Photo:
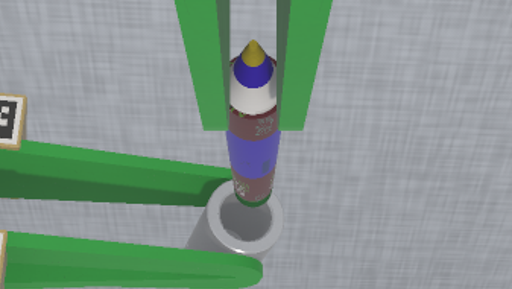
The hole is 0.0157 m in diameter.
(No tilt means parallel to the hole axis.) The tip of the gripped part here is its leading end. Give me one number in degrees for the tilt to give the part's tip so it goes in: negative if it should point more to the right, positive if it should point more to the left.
+13°

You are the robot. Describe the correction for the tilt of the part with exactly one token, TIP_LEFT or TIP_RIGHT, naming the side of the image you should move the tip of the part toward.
TIP_LEFT

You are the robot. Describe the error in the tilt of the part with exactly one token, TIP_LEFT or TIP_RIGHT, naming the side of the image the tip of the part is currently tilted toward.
TIP_RIGHT

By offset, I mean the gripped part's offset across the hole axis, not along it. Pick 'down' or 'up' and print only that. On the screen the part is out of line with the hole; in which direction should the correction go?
down

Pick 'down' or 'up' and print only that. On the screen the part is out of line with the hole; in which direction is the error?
up

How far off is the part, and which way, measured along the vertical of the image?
4.4 mm toward the top

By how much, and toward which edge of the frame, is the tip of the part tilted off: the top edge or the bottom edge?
16° toward the top edge

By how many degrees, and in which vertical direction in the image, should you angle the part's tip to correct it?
16° down
